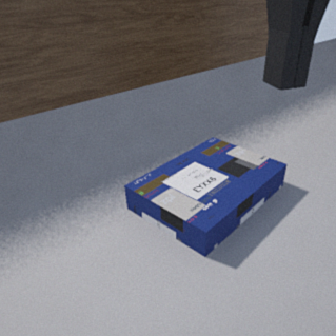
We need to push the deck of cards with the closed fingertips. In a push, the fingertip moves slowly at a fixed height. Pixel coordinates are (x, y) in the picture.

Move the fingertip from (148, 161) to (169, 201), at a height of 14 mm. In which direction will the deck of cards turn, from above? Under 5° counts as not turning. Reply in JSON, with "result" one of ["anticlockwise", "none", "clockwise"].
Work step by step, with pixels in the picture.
In the picture, it goes mostly down.
The center of mass is at (209, 185). Projected to the push's height, it's at (210, 180).
The push's line passes left of the center of mass.
Pushing down, left of the center of mass, turns it counterclockwise.
Answer: {"result": "anticlockwise"}
